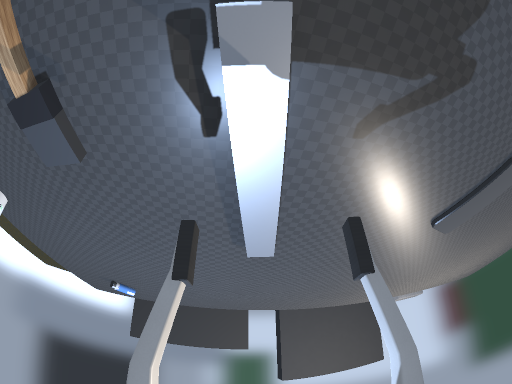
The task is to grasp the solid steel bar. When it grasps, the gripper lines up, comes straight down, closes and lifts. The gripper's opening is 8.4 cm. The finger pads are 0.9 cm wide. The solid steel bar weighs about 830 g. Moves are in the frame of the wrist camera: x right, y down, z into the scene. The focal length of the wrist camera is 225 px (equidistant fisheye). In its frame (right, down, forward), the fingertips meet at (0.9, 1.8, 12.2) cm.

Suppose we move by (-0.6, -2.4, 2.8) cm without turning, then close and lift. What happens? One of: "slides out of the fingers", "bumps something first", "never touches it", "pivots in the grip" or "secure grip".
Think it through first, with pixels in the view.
Open fingertips: (200, 184) and (322, 183)
Their height above the table: 2.1 cm
Way in: clear.
Between the pads: nothing. They close 0.8 cm short of it.
Answer: never touches it
